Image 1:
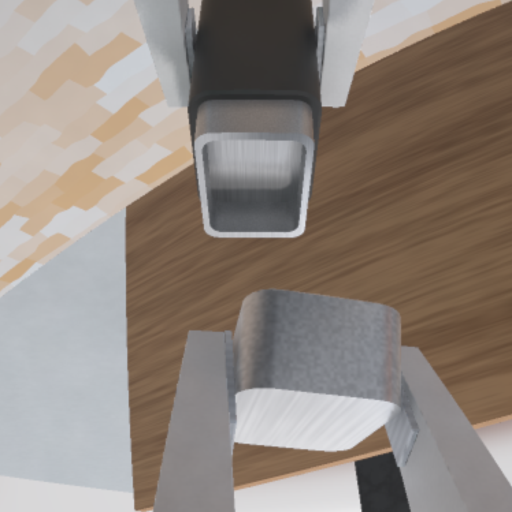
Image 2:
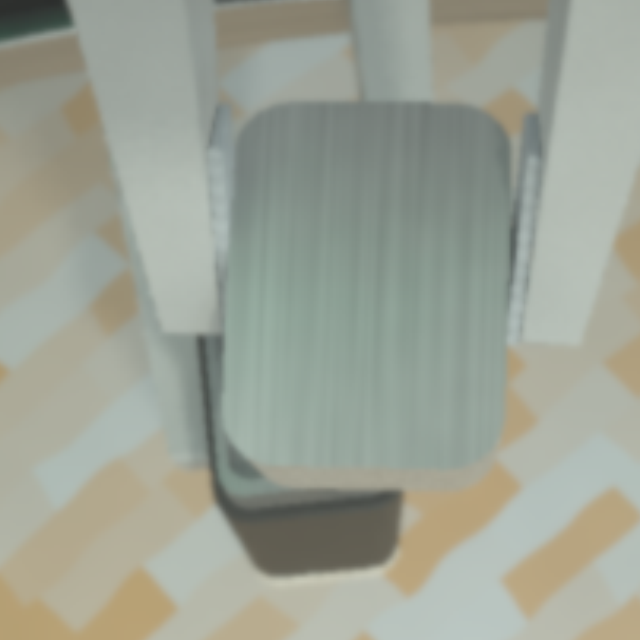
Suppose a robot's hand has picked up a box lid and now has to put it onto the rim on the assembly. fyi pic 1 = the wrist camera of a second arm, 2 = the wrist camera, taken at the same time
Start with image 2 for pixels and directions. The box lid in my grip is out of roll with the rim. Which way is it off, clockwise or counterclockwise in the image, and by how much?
Clockwise, by 8°.
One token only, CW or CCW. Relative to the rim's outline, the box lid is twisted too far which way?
CW
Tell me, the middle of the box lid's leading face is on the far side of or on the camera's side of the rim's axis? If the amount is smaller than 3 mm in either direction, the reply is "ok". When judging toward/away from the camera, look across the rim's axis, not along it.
Camera's side
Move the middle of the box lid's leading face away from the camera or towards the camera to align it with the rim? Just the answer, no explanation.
Away
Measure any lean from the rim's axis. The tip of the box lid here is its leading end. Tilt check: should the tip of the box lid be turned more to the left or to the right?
left
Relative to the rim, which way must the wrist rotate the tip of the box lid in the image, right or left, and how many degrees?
Left, 4 degrees
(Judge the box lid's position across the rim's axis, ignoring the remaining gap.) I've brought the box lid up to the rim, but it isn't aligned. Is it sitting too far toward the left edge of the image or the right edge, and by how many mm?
The right edge, 9.2 mm
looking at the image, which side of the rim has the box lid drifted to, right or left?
right
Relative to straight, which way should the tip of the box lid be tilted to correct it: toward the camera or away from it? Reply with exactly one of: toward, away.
toward
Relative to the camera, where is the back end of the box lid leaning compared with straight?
Toward the camera
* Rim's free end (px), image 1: [254, 190]
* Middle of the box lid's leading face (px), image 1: [305, 339]
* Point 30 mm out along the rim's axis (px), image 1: [252, 330]
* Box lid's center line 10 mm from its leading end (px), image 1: [303, 394]
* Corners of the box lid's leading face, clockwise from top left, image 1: [247, 284], [410, 306], [347, 379], [225, 365]
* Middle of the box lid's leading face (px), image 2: [376, 319]
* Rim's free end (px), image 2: [295, 365]
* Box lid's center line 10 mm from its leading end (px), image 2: [370, 292]
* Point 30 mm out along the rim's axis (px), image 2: [278, 283]
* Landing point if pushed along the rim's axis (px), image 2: [376, 393]
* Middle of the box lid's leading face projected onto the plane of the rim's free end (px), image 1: [301, 205]
